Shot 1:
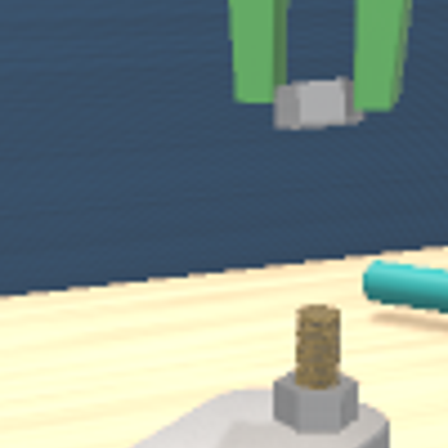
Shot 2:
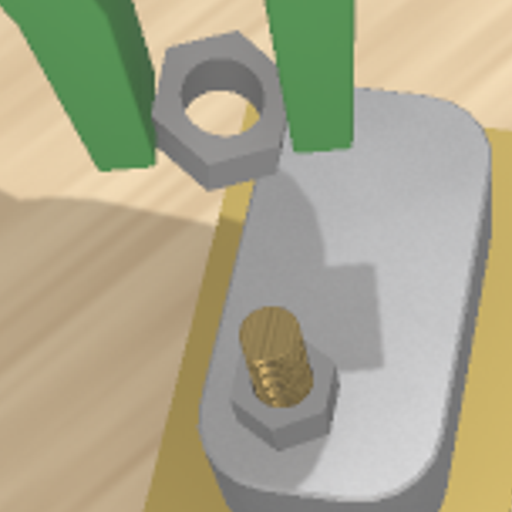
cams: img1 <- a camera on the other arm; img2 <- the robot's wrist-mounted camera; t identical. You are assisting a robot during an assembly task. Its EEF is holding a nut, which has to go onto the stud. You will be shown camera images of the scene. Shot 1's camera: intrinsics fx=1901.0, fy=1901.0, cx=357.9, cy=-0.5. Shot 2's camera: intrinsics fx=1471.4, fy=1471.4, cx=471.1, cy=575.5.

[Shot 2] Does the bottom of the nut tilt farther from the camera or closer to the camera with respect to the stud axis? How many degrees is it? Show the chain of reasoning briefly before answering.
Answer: Bottom at (222, 127)
10 mm back along its center line: (223, 81)
If it were straight, that would be at (205, 62)
The difference has a component of 20.1 px closer to the camera
At about 8.25 px/mm, that's 20.1 / 8.25 = 2.4 mm
Its tail end leans asin(2.4 / 10) = 14° that way, so its bottom points farther from the camera
=> 14 degrees farther
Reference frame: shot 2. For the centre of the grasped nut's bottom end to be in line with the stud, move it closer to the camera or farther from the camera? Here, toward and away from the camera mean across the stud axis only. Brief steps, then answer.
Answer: Shot 2: bottom at (222, 127), stud at (269, 331)
Shot 1: bottom at (320, 124), stud at (319, 310)
Let g be the gap along the axis, d the offset away from shot 2's camera, and s the offset to the right in shot 2
s ≈ 0.7 mm
In shot 2 it looks 21.4 mm out along the axis: 0.52 g + 0.85 d = 21.4
In shot 1 it looks 30.6 mm out along the axis: 0.96 g - 0.28 d = 30.6
Solving: g = 33.3 mm, d = 4.8 mm
=> Closer
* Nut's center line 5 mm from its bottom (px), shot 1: (318, 94)
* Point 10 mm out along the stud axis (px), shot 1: (320, 254)
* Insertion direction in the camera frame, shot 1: [-0.03, 0.99, 0.12]
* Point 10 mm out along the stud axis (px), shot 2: (257, 288)
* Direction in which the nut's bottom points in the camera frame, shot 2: [-0.17, 0.16, 0.97]
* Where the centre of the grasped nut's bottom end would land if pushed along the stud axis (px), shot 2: (267, 298)
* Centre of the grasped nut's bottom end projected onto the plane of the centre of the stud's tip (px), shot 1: (314, 318)
